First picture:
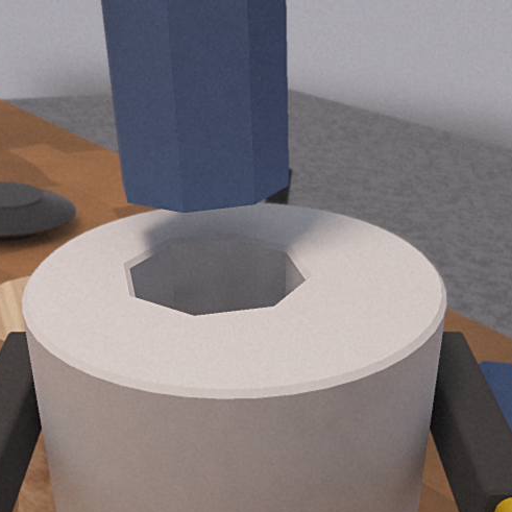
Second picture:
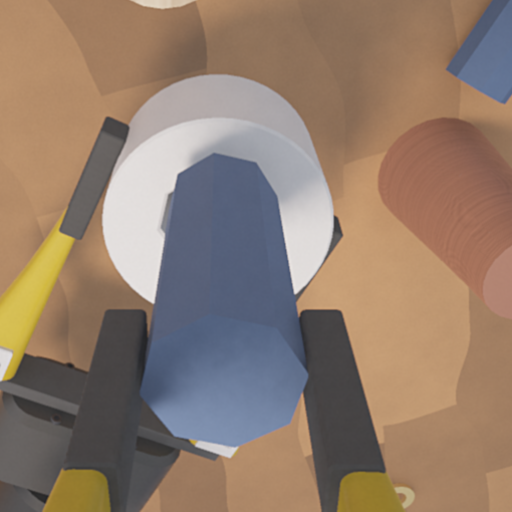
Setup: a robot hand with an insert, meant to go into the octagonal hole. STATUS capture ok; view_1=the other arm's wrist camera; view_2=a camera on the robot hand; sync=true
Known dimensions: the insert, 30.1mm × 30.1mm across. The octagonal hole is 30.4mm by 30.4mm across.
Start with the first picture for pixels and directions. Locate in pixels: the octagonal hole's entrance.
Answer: (215, 269)
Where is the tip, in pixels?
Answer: (204, 184)
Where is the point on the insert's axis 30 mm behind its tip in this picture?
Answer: (192, 17)
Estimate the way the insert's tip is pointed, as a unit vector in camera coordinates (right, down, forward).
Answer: [0.05, 0.90, 0.42]
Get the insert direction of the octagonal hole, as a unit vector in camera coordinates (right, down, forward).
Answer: [0.01, 0.89, 0.45]
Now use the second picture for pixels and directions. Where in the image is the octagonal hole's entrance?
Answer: (210, 222)
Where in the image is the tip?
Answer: (222, 203)
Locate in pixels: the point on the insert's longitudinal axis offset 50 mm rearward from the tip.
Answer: (222, 294)
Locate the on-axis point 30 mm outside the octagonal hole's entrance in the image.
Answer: (210, 273)
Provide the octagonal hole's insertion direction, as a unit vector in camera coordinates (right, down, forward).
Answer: [0.01, -0.50, 0.87]
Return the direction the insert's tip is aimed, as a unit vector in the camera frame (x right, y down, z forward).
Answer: [0.03, -0.47, 0.88]
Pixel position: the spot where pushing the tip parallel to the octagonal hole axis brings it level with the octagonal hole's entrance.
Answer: (221, 186)
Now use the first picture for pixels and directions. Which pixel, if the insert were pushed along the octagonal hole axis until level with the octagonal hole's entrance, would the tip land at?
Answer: (205, 241)
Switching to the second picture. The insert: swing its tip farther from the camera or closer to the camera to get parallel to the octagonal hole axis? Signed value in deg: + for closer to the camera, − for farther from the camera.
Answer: +2
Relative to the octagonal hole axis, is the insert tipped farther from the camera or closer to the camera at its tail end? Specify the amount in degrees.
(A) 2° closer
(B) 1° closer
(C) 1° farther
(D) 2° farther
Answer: A
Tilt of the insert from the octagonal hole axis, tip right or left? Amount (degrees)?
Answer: right, 1°
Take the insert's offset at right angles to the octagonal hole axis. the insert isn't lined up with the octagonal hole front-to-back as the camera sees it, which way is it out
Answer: forward, toward the camera
